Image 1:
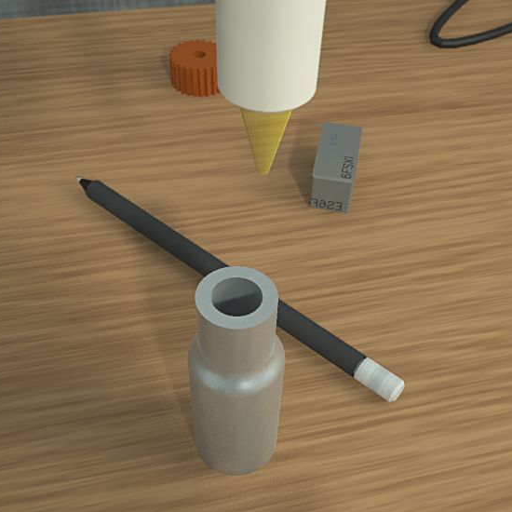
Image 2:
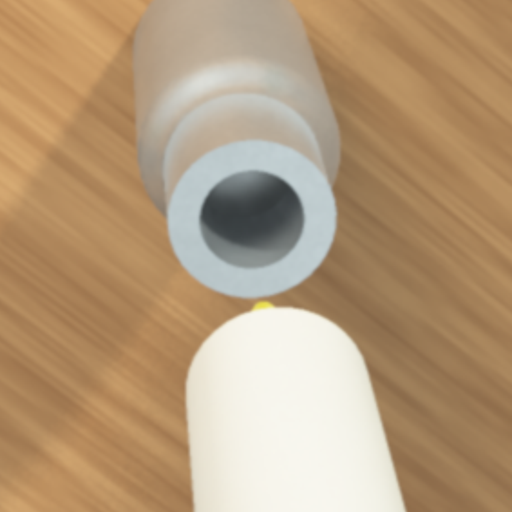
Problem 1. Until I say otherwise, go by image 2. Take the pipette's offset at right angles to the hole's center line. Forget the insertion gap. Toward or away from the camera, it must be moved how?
Away from the camera
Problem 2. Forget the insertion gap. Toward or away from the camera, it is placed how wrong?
Too much toward the camera
